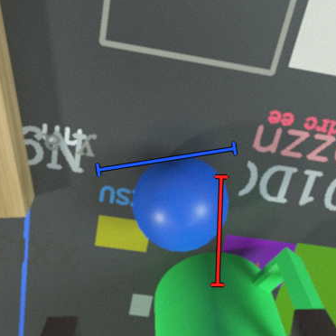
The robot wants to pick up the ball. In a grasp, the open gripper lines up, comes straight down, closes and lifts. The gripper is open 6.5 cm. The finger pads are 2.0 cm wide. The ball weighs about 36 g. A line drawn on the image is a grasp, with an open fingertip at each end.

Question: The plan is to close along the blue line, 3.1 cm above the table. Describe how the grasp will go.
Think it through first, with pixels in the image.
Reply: Open fingertips: (98, 169) and (234, 148)
Way in: clear.
The fingers overlap it by 0.8 cm from their tips.
They only catch its edge, so the first finger pushes it aside.
Answer: A finger catches its edge, and pushes it aside.
